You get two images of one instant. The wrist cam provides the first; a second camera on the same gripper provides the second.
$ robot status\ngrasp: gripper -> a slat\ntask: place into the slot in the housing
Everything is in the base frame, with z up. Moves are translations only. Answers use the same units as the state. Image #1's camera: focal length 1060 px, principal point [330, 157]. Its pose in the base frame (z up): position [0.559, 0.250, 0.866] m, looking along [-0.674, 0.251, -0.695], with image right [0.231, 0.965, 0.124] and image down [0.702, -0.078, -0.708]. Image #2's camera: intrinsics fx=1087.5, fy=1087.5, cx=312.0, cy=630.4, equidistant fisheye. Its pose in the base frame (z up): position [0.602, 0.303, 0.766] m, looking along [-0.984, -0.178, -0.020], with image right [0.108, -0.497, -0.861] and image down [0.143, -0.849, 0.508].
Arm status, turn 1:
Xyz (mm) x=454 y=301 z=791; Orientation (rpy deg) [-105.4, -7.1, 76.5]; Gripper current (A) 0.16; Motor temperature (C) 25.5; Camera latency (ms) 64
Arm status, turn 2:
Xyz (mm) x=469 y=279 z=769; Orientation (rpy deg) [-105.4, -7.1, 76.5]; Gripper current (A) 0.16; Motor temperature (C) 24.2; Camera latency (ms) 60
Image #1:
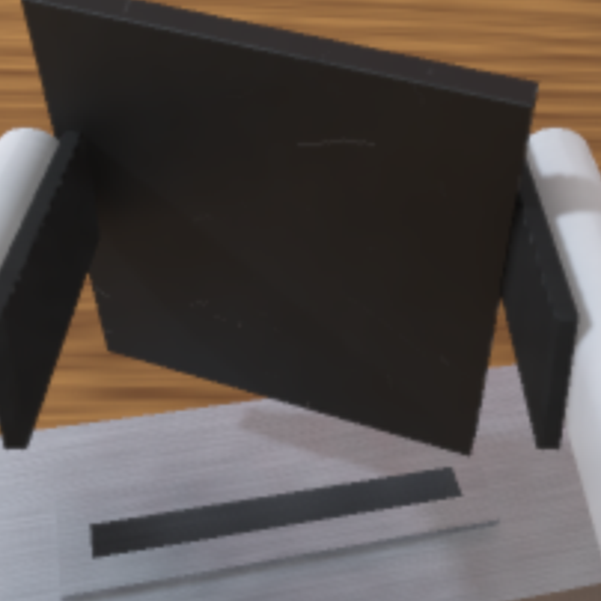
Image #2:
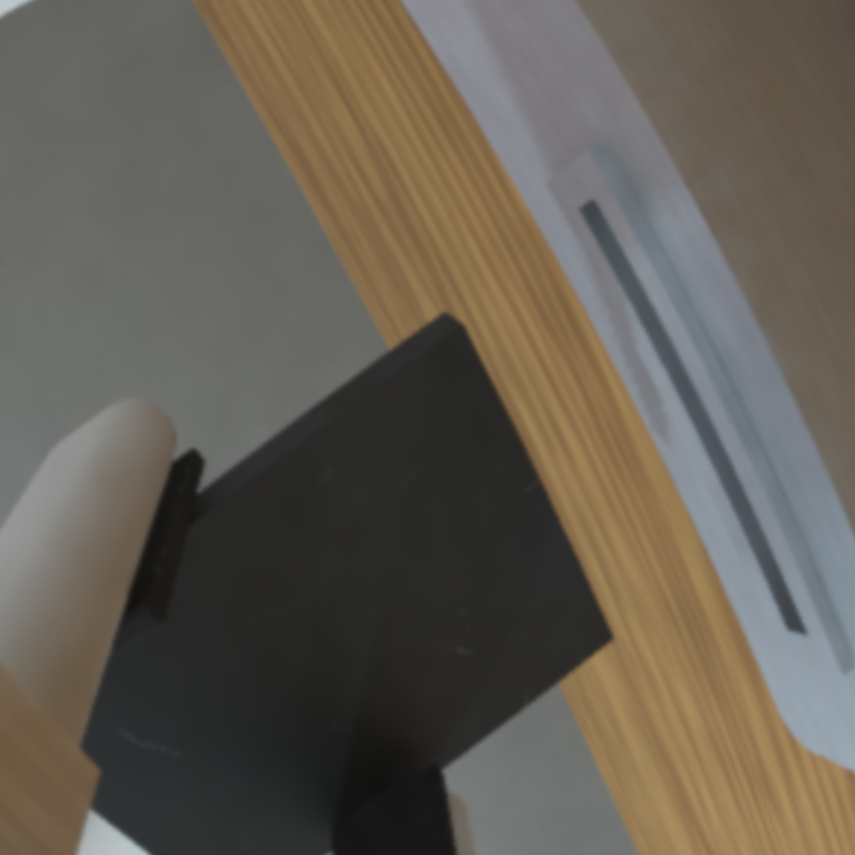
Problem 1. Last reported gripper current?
0.16 A

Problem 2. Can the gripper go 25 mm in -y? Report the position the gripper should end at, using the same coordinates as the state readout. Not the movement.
x=469 y=254 z=769

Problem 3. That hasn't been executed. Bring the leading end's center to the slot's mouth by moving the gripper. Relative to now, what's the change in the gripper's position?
x=9 y=-1 z=-19
